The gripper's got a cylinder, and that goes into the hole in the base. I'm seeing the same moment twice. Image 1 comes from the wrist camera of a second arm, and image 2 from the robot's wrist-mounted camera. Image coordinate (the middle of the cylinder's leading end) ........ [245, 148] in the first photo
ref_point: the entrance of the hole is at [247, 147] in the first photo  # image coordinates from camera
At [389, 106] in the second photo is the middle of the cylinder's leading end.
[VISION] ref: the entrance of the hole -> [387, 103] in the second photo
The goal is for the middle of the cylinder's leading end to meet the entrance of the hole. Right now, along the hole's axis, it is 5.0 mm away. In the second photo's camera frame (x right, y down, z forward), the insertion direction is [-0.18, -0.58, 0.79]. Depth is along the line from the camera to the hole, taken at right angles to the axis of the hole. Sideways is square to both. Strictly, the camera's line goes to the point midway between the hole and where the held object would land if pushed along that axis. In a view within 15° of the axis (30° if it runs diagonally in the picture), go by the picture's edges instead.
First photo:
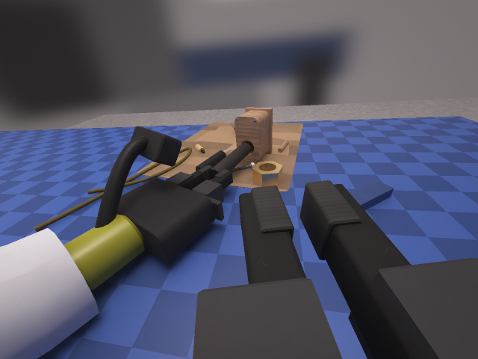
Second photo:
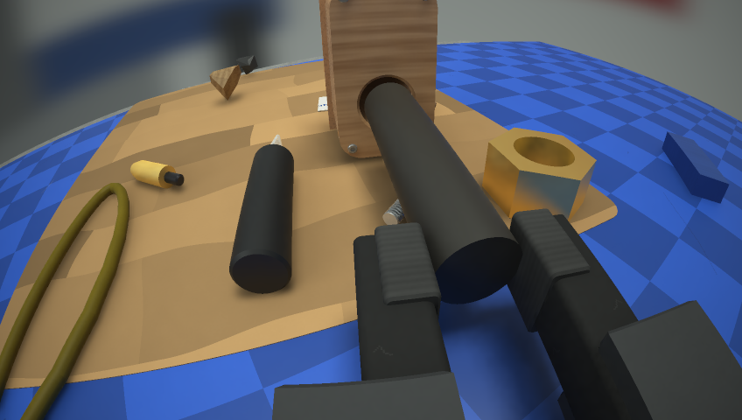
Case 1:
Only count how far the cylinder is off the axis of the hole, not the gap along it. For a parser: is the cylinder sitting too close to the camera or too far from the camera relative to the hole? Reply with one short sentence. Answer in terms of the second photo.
It is too close to the camera.
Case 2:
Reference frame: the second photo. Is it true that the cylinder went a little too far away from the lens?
No
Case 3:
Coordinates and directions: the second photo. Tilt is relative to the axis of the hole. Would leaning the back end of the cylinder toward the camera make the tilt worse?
No
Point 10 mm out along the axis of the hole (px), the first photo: [244, 149]
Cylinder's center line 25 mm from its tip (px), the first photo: [238, 154]
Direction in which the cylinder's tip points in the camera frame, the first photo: [0.49, -0.52, 0.70]
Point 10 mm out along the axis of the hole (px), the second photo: [392, 111]
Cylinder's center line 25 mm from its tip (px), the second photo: [404, 132]
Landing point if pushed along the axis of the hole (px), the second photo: [386, 102]
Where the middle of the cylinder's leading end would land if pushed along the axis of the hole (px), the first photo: [247, 147]
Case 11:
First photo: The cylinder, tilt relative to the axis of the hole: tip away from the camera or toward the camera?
Toward
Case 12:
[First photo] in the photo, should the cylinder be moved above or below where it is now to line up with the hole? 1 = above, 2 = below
2
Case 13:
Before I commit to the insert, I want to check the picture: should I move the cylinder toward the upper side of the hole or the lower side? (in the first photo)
Move it toward the lower side in the picture.
